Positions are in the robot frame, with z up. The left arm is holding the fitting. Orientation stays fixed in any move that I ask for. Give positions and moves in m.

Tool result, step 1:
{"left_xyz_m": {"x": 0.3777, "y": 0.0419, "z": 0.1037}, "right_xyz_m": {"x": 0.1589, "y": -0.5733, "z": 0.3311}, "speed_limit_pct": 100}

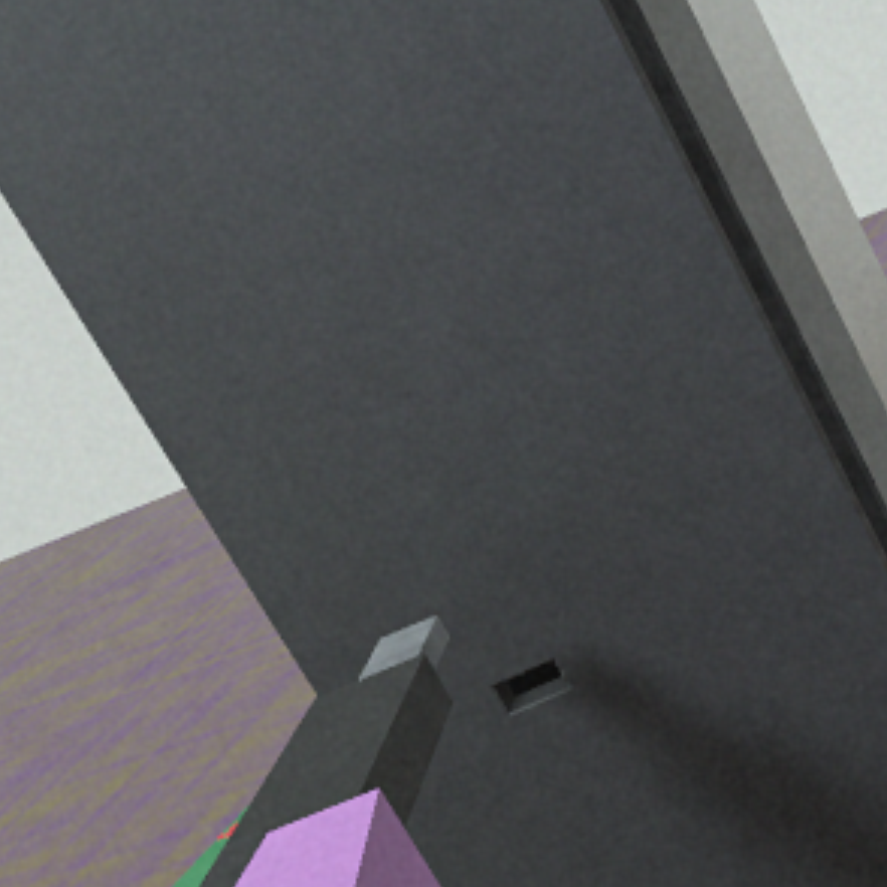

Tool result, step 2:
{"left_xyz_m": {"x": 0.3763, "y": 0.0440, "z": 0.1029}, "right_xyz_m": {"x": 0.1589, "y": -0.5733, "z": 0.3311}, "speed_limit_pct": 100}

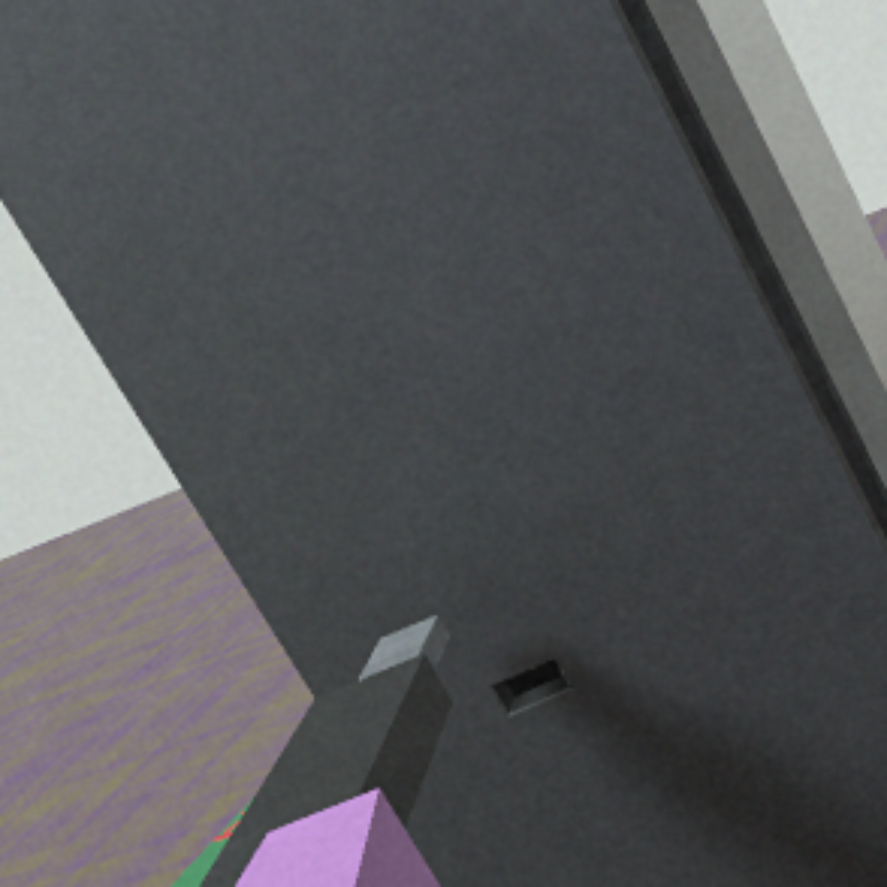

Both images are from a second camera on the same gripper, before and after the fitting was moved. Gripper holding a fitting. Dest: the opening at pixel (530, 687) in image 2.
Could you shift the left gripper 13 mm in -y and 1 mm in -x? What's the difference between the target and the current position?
{"x": -0.0010, "y": -0.0130, "z": 0.0000}
